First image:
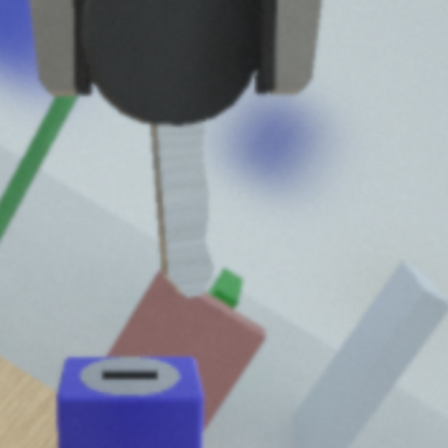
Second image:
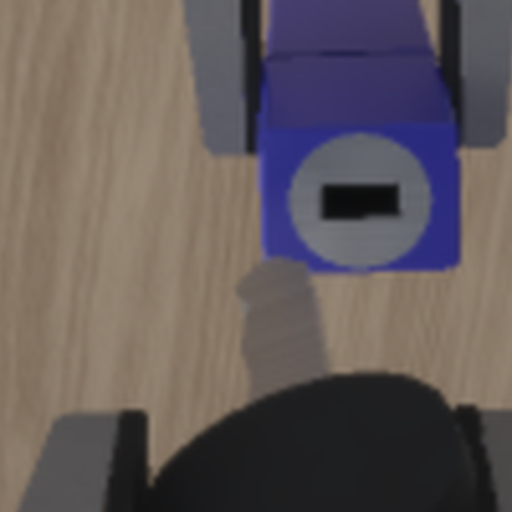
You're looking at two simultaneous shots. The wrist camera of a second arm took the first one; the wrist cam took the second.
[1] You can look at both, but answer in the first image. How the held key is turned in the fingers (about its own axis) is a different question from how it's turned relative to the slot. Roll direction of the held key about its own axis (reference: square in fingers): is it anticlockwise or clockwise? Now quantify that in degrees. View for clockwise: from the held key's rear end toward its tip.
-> Anticlockwise, 19°
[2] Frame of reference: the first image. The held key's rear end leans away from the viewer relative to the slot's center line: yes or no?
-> Yes
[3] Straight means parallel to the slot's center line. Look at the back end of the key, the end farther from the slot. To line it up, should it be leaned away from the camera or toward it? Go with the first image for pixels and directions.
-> Toward it
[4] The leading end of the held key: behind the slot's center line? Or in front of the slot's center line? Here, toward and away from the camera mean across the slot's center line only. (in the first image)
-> Behind
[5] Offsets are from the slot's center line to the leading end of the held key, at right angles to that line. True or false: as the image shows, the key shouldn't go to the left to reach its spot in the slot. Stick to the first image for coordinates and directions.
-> False
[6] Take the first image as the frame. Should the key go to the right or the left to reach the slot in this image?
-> The left
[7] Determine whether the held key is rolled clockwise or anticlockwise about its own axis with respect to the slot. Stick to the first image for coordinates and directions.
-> Anticlockwise
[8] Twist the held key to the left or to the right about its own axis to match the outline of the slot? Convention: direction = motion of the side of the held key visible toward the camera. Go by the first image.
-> Left
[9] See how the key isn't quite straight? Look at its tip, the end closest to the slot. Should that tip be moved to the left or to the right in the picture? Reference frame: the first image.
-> Left
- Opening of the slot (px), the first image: x=129, y=375
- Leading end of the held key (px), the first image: x=190, y=294
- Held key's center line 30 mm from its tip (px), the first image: x=173, y=50
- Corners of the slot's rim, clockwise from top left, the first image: x=102, y=370, x=157, y=370, x=158, y=380, x=101, y=380
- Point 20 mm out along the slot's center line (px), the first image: x=129, y=220
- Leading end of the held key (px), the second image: x=271, y=274
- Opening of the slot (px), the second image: x=360, y=201
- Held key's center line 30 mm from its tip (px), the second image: x=301, y=487
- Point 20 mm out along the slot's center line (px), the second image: x=369, y=300
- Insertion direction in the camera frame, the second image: [0.00, -0.21, 0.98]
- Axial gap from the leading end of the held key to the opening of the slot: 10.1 mm
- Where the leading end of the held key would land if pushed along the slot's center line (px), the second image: x=274, y=226
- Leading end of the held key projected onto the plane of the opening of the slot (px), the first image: x=189, y=369
